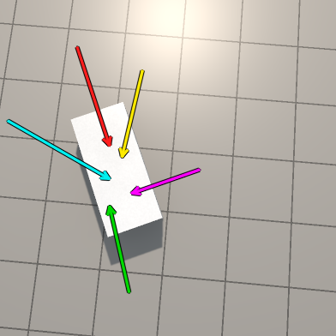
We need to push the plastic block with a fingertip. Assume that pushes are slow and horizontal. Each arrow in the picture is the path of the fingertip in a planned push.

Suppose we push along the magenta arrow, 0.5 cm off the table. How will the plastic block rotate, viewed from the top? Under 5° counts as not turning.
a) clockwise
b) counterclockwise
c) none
a

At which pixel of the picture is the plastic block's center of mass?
[118, 170]

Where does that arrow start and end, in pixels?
From [198, 169] to [132, 193]
